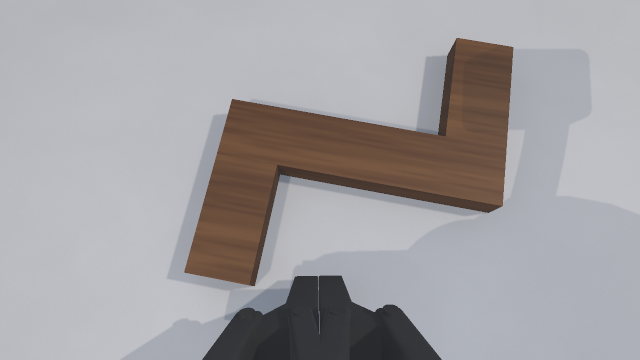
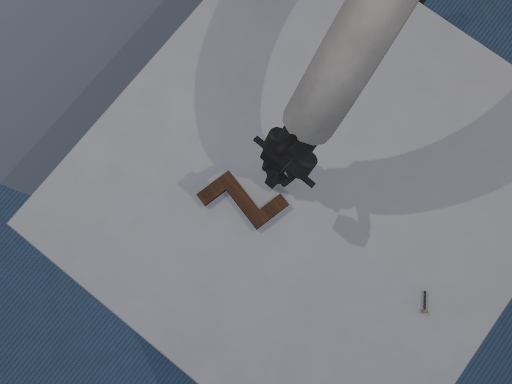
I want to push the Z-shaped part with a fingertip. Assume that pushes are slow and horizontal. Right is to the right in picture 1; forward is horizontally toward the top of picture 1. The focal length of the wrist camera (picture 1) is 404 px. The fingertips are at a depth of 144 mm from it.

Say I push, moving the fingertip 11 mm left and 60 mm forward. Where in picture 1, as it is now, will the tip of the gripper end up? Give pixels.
[289, 139]

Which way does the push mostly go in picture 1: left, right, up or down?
up

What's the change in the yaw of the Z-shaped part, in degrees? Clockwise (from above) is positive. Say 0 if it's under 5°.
17

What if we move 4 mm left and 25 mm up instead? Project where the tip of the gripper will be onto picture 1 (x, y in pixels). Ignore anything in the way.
[304, 296]

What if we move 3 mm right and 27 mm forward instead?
[327, 221]

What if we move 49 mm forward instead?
[318, 166]
